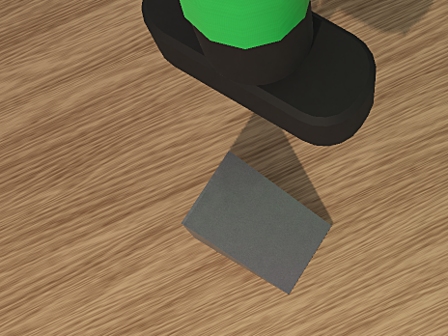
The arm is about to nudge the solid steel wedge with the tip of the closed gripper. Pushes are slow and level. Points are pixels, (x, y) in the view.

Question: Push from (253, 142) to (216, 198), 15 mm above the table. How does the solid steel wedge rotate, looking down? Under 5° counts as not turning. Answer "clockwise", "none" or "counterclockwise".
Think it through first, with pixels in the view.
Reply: In the view, it goes mostly down.
The center of mass is at (247, 219).
The push's line passes left of the center of mass.
Pushing down, left of the center of mass, turns it counterclockwise.
Answer: counterclockwise
